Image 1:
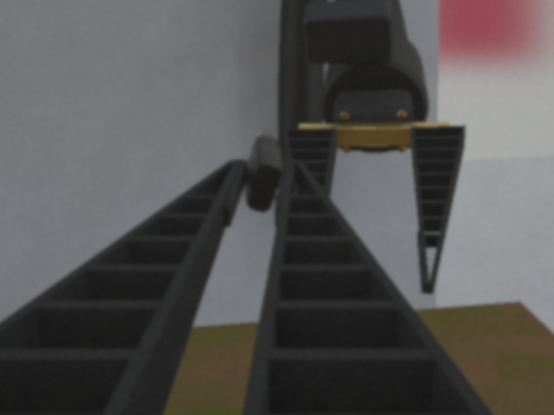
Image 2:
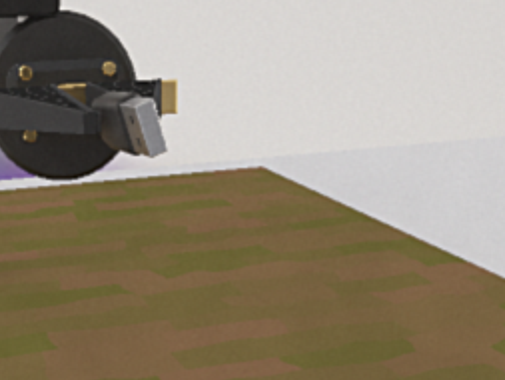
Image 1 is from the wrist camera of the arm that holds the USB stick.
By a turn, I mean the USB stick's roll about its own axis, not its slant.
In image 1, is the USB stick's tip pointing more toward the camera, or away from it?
away
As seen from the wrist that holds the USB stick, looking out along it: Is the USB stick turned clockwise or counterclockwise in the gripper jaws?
clockwise
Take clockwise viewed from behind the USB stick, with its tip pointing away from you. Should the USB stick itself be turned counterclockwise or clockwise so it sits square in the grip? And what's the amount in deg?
19° counterclockwise
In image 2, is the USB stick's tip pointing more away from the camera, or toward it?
toward
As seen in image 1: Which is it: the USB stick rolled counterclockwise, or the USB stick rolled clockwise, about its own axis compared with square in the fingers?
clockwise
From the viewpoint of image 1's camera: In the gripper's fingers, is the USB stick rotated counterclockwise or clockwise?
clockwise
